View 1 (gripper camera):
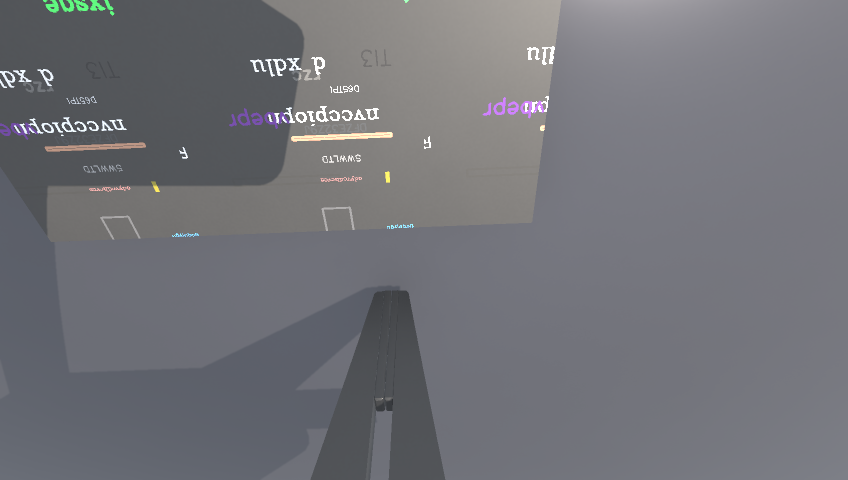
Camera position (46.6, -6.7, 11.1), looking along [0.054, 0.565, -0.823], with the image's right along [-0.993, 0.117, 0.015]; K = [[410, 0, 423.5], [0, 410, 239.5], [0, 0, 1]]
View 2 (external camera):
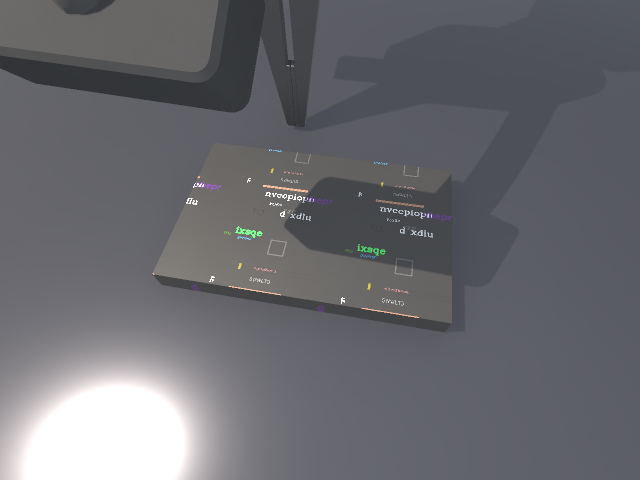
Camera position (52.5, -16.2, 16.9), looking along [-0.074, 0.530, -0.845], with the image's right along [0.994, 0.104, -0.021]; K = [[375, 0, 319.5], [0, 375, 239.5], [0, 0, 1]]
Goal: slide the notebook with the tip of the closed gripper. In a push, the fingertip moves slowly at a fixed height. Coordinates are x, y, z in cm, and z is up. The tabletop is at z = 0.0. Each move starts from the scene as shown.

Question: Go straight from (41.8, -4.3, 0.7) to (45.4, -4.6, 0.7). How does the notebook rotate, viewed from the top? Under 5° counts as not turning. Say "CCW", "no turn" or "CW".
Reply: no turn

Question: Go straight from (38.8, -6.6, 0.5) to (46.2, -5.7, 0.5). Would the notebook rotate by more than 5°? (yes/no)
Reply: no

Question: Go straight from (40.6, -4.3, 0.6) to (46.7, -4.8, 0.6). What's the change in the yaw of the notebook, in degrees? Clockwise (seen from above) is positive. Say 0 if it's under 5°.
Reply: 0

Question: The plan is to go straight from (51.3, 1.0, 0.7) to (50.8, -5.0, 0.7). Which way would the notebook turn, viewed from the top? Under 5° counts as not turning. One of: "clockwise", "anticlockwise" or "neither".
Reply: neither
